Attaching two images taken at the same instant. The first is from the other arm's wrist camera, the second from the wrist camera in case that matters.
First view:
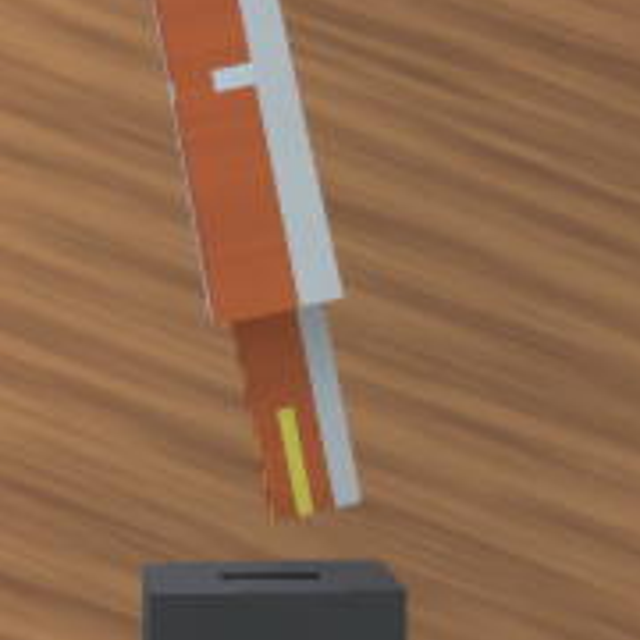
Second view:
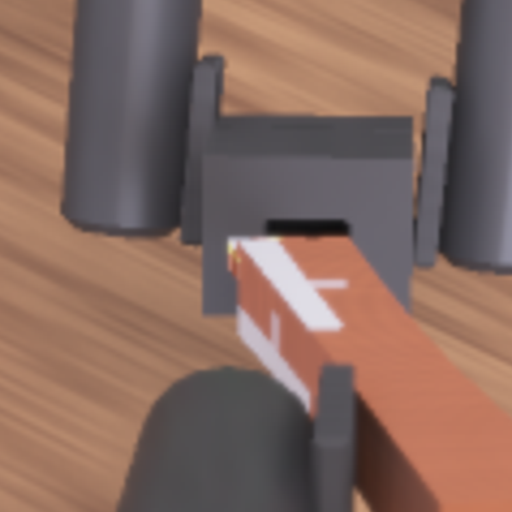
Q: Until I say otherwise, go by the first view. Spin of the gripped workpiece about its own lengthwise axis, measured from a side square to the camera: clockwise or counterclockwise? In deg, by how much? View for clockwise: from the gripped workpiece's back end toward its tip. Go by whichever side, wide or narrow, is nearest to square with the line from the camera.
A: counterclockwise, 6°

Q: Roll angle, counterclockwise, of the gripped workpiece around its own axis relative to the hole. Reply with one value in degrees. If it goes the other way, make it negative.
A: 1

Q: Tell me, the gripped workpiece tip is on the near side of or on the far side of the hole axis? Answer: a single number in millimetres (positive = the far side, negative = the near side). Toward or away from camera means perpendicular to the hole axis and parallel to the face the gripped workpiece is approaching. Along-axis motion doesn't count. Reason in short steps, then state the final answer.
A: Tip at [315, 509], hole at [269, 576]
Gap along the axis ≈ 4.6 mm
Pushed straight in, it lands at [315, 574]
Its miss has a component of 1.1 px to the far side
Scale that way ≈ 2.29 px/mm
Offset = 1.1 / 2.29 = 0.5 mm
Final answer: 0.5

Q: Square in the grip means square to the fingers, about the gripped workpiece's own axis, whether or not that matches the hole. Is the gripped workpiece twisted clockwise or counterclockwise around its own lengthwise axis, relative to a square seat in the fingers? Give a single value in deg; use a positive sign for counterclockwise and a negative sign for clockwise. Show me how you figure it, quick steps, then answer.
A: Across its tip, its midline runs from [272, 519] to [359, 500]
Square in the fingers, that would run from [272, 519] to [359, 500]
So it's rolled about 0°
Final answer: 0

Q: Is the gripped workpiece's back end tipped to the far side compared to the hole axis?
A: no

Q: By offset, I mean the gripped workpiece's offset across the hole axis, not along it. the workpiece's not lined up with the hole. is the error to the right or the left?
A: to the right

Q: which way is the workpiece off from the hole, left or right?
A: right
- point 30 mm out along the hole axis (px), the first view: [269, 134]
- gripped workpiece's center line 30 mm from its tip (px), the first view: [228, 72]
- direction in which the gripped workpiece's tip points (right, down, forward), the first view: [0.20, 0.94, 0.28]
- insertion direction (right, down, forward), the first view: [0.00, 0.96, 0.26]
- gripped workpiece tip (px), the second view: [264, 250]
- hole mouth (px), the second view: [307, 238]
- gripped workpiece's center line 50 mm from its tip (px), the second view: [383, 397]
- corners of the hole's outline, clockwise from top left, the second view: [263, 218], [350, 220], [349, 257], [263, 256]
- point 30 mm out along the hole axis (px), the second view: [292, 318]
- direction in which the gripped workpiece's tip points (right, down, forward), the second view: [-0.21, -0.26, 0.94]
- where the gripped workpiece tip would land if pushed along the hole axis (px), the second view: [267, 239]
